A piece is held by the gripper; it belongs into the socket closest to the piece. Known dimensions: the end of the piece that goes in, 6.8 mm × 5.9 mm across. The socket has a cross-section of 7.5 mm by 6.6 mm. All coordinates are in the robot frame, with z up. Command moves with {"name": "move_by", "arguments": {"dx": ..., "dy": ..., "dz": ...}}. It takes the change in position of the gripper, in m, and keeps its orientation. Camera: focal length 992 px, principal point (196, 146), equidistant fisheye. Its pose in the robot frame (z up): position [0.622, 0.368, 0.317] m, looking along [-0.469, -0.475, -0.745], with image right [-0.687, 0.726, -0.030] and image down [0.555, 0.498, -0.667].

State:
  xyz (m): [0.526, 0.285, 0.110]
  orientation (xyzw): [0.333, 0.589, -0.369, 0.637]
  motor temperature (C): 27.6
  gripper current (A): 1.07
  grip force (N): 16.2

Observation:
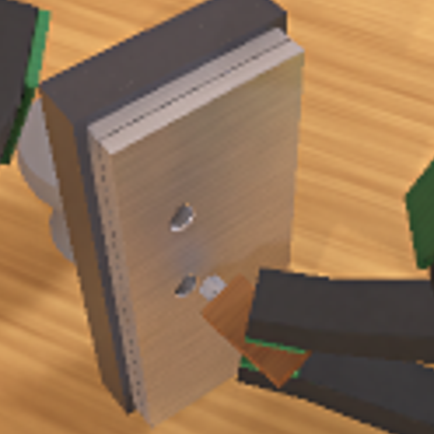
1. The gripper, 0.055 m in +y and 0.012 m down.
{"name": "move_by", "arguments": {"dx": 0.000, "dy": 0.055, "dz": -0.012}}
